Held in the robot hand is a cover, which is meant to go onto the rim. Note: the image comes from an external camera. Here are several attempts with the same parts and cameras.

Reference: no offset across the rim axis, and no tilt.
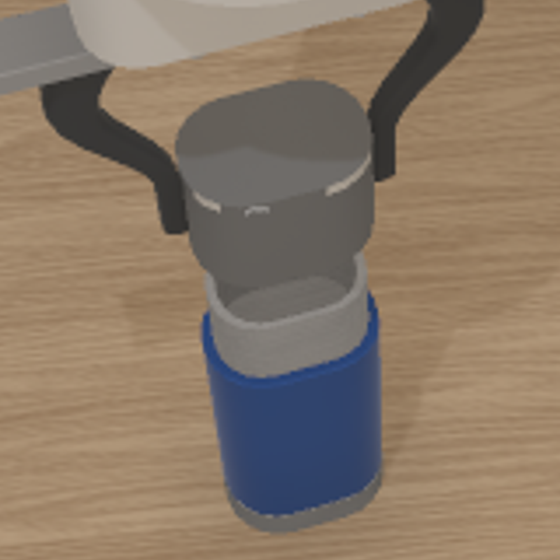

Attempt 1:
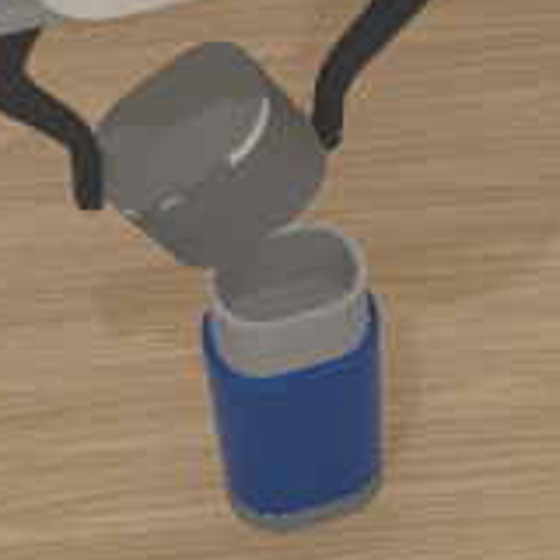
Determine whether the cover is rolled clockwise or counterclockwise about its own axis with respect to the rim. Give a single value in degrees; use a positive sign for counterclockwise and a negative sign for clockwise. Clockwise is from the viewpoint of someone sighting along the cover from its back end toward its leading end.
+5

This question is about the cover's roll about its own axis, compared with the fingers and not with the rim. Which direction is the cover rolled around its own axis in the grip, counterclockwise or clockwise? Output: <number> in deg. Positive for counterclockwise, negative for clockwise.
-1

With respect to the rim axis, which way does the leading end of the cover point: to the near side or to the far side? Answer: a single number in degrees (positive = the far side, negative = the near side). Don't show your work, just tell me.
+6

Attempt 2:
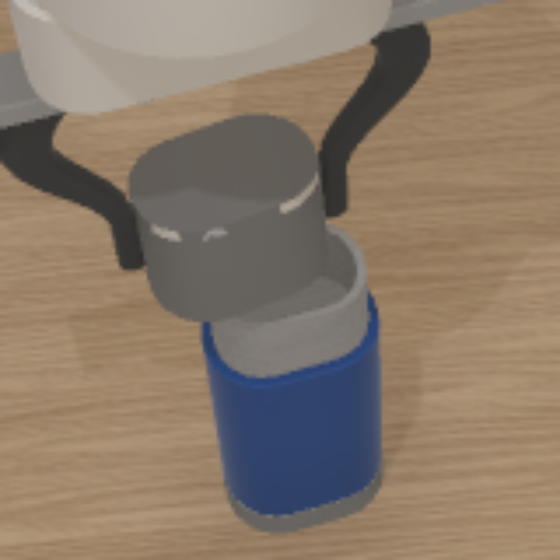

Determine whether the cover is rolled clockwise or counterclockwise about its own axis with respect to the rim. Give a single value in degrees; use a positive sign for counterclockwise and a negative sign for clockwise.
+7

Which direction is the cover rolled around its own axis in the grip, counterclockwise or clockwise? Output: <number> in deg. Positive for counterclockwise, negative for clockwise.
+7

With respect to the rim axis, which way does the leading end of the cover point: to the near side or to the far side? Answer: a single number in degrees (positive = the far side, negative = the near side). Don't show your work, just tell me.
-8

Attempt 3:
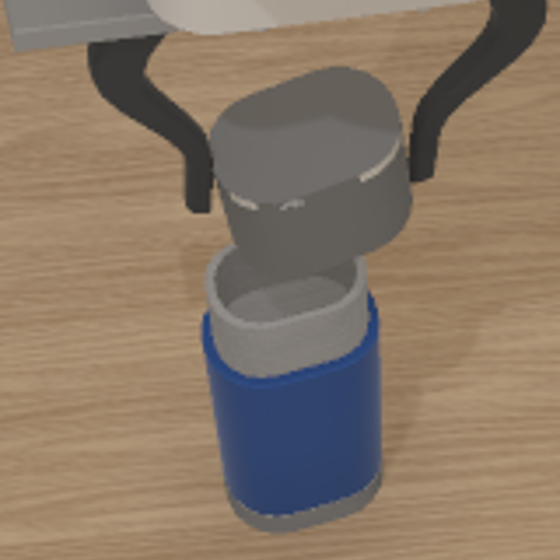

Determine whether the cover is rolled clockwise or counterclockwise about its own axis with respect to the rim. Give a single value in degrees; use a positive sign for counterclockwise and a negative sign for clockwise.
+3

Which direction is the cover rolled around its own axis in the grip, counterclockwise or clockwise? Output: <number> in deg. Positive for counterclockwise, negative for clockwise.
+7

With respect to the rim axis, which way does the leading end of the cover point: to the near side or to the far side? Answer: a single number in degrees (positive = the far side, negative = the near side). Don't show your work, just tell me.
+2
